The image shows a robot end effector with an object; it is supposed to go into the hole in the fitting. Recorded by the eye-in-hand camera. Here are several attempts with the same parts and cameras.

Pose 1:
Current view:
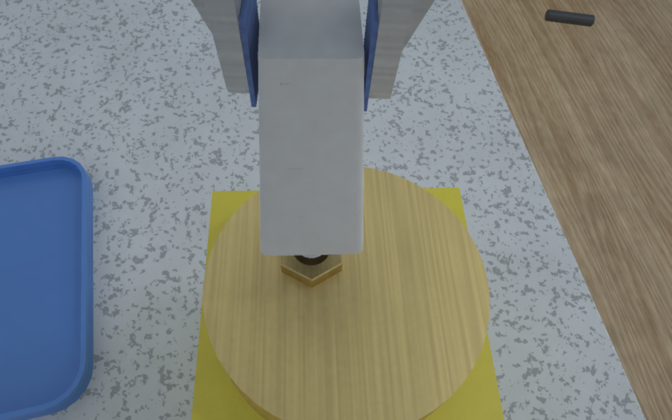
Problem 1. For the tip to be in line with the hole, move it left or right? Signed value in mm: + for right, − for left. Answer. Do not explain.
0.0
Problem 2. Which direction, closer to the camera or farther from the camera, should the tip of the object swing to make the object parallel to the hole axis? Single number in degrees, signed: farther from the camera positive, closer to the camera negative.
0
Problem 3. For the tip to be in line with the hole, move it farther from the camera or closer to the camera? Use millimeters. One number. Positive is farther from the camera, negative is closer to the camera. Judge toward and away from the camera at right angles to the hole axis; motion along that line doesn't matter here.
0.0
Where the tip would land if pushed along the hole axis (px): [311, 248]
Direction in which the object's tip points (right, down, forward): [-0.03, 0.51, 0.86]
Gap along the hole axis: 2.8 mm

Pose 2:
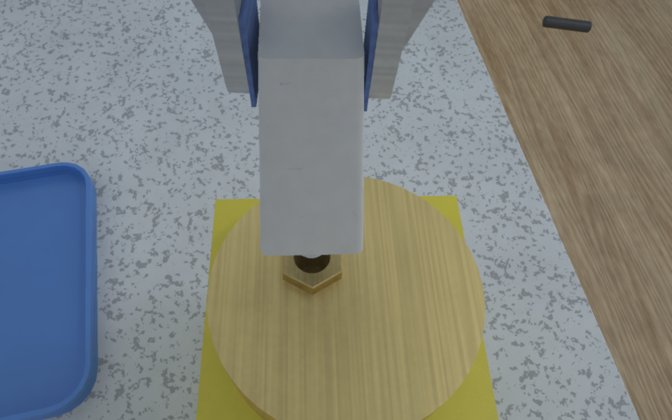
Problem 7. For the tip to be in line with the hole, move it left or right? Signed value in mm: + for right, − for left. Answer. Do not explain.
0.2
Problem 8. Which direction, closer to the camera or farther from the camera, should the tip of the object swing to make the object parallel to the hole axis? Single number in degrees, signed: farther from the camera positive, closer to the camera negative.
0
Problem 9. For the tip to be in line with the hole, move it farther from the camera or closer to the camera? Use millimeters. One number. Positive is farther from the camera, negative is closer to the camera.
0.0
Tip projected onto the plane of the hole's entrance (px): [311, 256]
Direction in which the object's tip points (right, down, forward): [-0.03, 0.51, 0.86]
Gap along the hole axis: 8.7 mm

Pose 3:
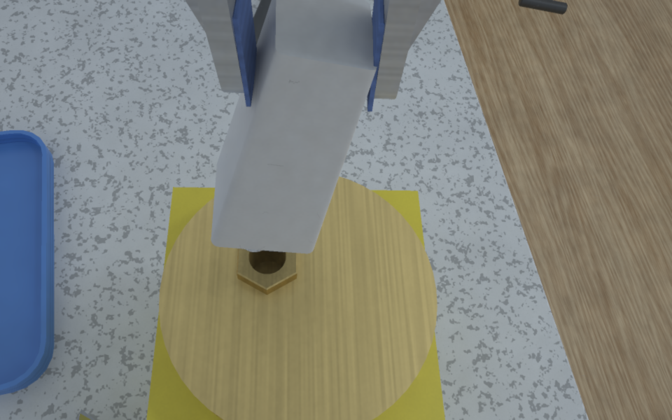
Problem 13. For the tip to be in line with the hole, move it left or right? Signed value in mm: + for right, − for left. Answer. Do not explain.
3.7
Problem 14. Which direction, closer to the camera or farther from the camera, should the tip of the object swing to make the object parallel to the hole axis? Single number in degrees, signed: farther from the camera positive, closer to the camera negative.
2
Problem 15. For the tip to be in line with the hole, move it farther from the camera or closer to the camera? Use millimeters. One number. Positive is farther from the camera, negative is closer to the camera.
-2.7
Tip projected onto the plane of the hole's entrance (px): [254, 249]
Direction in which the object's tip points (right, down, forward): [-0.27, 0.48, 0.83]
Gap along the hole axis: 9.5 mm

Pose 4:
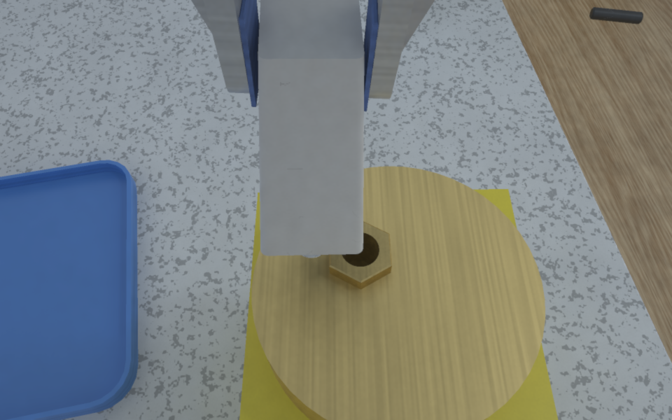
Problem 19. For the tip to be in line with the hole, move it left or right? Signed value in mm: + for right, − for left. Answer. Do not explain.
14.5
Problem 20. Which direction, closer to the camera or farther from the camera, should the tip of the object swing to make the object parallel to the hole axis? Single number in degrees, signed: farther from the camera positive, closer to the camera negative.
-1
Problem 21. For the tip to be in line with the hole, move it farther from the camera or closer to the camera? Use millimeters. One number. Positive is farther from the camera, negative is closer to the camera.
-1.4
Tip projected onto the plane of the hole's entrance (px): [311, 246]
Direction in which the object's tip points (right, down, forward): [-0.03, 0.51, 0.86]
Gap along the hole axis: 1.6 mm

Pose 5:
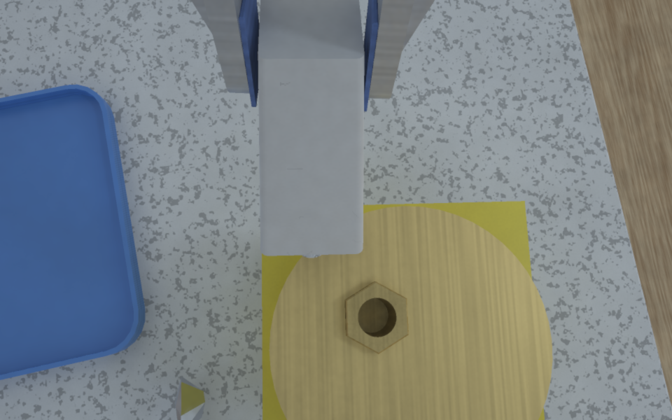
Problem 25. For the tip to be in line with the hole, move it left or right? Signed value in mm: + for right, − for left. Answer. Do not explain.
19.6
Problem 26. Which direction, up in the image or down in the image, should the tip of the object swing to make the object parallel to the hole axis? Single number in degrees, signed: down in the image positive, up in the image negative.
-21
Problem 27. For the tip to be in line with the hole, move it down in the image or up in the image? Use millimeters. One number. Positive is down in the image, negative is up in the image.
21.6
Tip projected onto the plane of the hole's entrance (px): [311, 244]
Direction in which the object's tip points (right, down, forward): [-0.03, 0.51, 0.86]
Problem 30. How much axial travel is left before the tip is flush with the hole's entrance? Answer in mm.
Can't tell exactly from nearly end-on: probably 0 to 11 mm. A side view would help.
